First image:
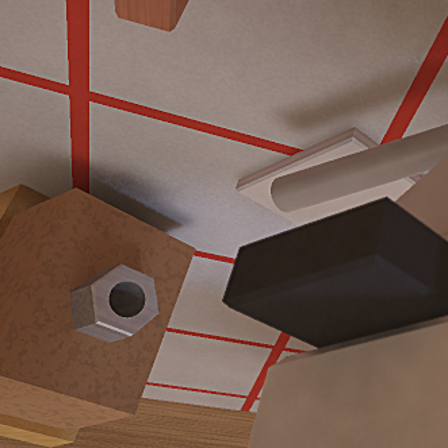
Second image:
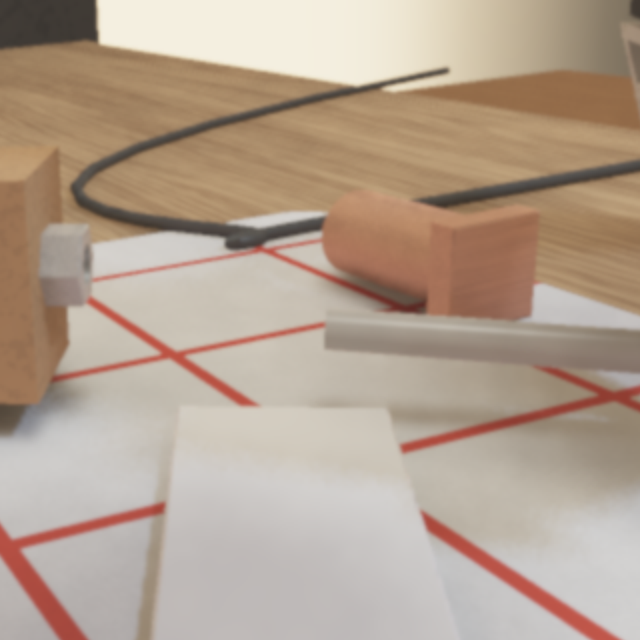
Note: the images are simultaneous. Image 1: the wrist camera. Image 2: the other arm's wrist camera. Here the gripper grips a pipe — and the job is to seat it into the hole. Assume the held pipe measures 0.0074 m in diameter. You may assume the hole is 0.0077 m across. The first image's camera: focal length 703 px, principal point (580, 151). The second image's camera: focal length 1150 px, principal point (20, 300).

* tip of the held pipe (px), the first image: (284, 194)
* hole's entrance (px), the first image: (127, 299)
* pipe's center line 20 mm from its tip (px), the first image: (369, 168)
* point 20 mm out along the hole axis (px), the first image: (192, 277)
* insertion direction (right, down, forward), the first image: [-0.88, 0.29, 0.36]
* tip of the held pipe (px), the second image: (325, 329)
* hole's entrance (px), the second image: (87, 264)
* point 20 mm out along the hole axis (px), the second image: (197, 264)
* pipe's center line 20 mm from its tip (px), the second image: (445, 337)
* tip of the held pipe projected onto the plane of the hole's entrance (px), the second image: (91, 326)
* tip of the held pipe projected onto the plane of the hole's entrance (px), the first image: (144, 246)

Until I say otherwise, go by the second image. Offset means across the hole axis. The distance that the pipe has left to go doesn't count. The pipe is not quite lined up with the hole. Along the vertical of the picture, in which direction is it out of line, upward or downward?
Downward

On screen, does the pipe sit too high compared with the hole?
No

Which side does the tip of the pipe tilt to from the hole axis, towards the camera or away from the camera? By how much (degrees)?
4.6° away

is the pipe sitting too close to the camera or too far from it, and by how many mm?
too far from the camera, 5 mm

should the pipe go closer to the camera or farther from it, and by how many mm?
closer to the camera, 5 mm
